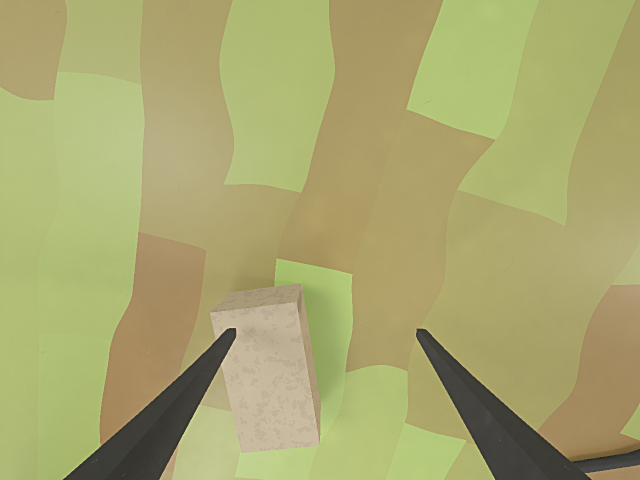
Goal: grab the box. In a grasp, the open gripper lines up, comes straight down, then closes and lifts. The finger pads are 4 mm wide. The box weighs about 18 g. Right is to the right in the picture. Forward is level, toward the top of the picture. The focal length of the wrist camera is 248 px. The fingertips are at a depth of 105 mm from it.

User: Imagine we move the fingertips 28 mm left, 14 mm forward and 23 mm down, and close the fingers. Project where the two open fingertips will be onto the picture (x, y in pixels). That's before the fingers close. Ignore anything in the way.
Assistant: (197, 281) and (346, 281)

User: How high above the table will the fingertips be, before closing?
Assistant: 7 mm

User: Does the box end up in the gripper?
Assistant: No.

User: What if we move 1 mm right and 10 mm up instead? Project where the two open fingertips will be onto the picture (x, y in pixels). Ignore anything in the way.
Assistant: (229, 345) and (427, 346)

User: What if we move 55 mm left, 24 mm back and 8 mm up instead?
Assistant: (101, 393) and (282, 395)

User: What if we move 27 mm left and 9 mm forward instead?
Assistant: (172, 312) and (352, 312)
